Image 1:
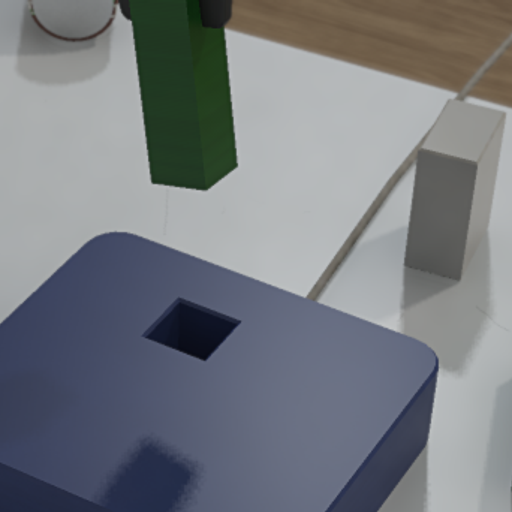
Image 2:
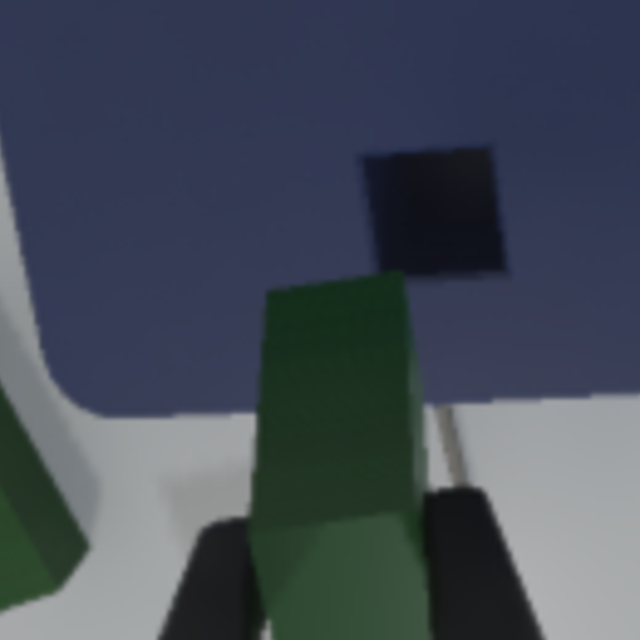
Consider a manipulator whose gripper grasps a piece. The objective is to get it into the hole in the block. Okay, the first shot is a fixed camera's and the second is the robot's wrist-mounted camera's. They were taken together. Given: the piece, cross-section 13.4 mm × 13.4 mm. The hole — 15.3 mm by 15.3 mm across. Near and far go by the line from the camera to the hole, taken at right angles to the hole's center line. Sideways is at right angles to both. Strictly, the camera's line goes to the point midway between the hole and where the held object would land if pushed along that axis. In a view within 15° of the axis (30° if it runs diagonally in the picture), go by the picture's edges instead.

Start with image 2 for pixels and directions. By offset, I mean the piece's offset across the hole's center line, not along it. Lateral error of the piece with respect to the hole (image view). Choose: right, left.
Left
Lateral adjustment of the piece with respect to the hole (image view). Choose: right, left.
Right
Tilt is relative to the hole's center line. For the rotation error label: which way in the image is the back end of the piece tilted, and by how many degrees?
Right, 14°
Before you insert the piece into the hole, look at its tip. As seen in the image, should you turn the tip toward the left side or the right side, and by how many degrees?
The right side, 14 degrees
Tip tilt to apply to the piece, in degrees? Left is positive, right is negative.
-14°
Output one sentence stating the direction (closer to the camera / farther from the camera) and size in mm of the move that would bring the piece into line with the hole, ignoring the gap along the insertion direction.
Move it 1 mm farther from the camera.
